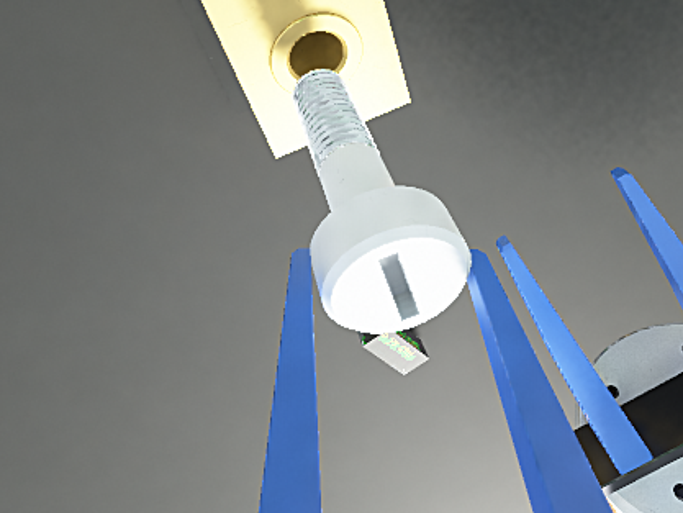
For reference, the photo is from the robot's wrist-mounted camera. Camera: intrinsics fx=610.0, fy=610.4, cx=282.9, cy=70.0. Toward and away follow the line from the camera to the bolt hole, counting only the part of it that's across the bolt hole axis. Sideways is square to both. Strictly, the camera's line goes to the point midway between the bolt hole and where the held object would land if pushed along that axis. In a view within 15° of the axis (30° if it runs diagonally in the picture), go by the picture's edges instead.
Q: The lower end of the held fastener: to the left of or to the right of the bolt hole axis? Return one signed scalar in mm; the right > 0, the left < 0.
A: -4.2
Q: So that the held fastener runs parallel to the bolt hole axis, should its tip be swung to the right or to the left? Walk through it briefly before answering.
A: Tip at (318, 91)
50 mm back along its center line: (370, 217)
If it were straight, that would be at (379, 216)
The difference has a component of 8.5 px to the left
At about 4.58 px/mm, that's 8.5 / 4.58 = 1.9 mm
Its back end leans asin(1.9 / 50) = 2° that way, so its tip points to the right
=> Left
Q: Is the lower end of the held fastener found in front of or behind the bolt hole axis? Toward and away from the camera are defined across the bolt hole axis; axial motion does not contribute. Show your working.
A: Tip at (318, 91), bolt hole at (317, 57)
Gap along the axis ≈ 7.8 mm
Pushed straight in, it lands at (311, 76)
Its miss has a component of 14.2 px away from the viewer
Scale that way ≈ 2.77 px/mm
Offset = 14.2 / 2.77 = 5.1 mm
=> Behind
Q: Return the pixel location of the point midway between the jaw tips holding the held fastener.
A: (386, 255)
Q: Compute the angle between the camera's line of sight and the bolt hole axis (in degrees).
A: 35 degrees
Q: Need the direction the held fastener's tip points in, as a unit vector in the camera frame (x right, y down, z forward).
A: [-0.18, -0.52, 0.83]
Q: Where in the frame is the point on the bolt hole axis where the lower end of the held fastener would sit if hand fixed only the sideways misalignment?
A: (325, 71)
